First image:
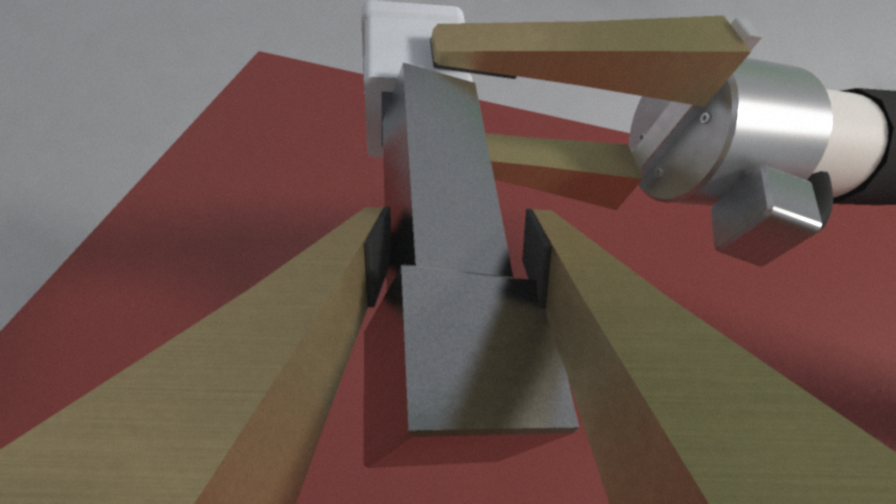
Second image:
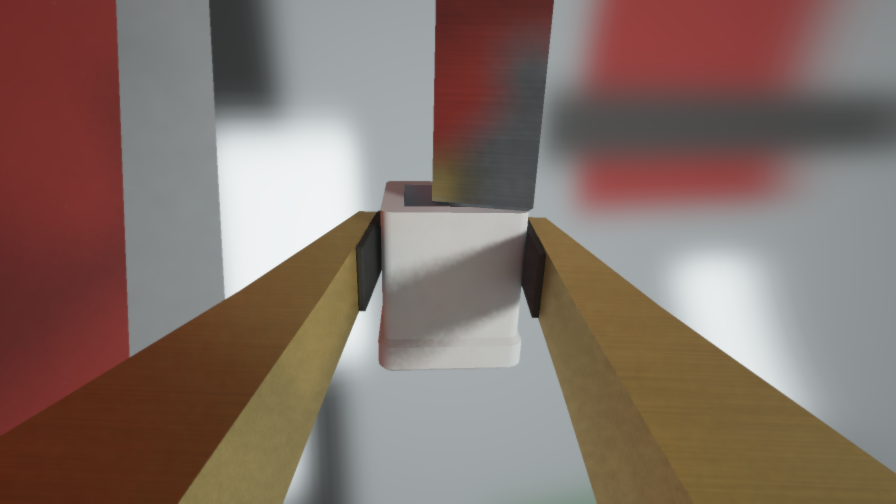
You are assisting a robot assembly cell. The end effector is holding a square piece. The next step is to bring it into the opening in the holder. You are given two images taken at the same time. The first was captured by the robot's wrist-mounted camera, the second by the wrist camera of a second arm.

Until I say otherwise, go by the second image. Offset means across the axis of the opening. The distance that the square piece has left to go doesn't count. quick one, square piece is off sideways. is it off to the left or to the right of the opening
to the right
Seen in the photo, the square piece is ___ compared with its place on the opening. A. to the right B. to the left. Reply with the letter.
A
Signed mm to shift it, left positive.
11 mm
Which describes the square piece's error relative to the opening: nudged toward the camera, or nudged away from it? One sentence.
It's nudged toward the camera.
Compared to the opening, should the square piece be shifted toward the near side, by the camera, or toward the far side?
Toward the far side, 2 mm.
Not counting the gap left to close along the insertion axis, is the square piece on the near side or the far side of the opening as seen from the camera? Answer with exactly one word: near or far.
near
